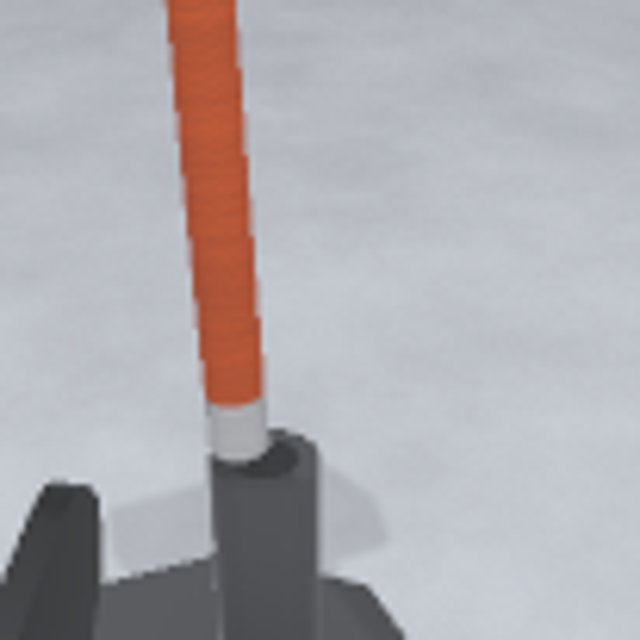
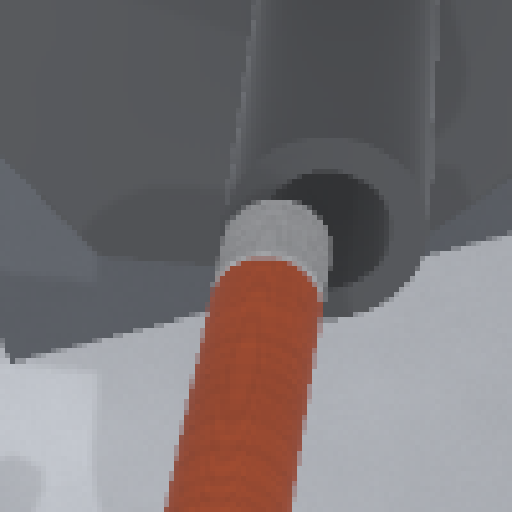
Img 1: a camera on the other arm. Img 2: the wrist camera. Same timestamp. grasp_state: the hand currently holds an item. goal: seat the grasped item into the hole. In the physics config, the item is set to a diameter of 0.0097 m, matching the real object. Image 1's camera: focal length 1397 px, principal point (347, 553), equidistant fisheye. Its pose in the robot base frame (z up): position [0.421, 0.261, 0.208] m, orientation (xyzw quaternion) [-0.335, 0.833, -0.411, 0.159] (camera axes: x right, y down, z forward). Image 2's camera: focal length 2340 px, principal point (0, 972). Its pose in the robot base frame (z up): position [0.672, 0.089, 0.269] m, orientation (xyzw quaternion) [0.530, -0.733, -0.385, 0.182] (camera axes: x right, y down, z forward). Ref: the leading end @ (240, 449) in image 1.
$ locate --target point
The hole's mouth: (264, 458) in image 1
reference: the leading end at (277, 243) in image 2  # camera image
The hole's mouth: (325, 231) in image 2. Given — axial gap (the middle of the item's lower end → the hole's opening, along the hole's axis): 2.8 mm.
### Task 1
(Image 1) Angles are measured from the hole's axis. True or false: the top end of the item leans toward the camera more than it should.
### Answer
False
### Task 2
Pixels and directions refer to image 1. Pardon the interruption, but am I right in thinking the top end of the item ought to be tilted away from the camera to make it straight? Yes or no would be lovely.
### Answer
No
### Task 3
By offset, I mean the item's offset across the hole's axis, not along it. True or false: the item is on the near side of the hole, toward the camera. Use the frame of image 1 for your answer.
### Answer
True
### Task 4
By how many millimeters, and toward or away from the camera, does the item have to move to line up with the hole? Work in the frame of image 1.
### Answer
1 mm away from the camera.
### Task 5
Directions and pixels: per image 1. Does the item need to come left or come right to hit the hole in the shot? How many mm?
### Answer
Right, 4 mm
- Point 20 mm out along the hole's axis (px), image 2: (312, 362)
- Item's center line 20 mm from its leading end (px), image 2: (254, 366)
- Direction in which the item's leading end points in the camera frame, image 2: [0.17, -0.72, 0.67]
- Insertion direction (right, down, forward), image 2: [0.14, -0.76, 0.64]
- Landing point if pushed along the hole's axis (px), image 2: (279, 226)
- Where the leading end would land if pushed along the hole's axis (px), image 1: (240, 463)
